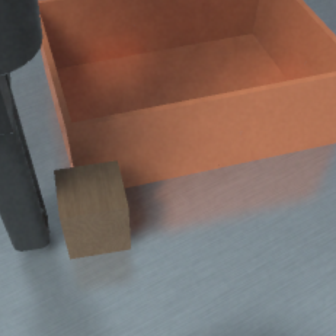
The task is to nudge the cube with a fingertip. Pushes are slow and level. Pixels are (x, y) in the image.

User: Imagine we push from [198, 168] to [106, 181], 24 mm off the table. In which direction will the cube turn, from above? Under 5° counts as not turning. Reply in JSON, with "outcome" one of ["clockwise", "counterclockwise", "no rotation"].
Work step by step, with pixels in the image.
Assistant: In the image, it goes mostly left.
The center of mass is at [93, 210]. Projected to the push's height, it's at [92, 203].
The push's line passes above the center of mass.
Pushing left, above the center of mass, turns it counterclockwise.
Answer: {"outcome": "counterclockwise"}
